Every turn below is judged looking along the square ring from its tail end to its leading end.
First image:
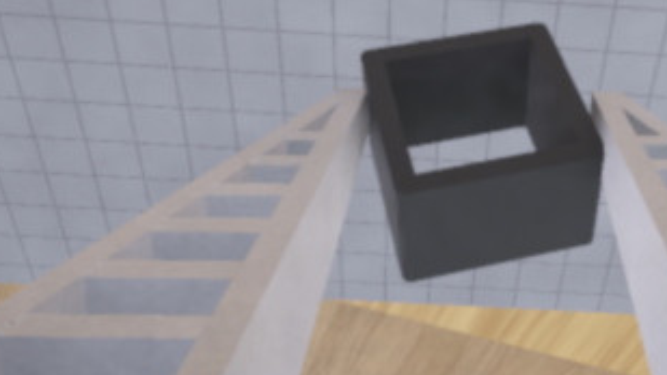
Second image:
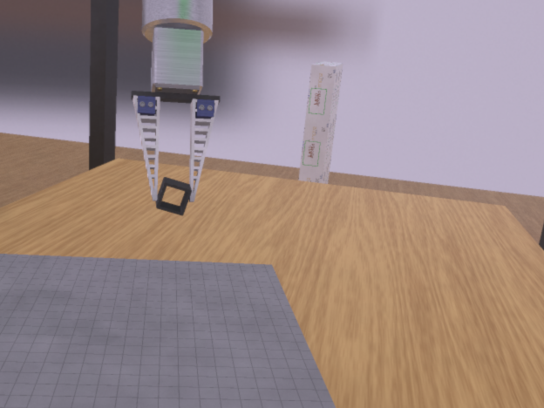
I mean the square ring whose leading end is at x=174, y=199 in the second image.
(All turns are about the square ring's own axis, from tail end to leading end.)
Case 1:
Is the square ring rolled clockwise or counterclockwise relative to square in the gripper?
counterclockwise

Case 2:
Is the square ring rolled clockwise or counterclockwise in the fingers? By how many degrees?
15.2° counterclockwise

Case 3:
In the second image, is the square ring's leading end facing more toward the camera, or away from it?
toward
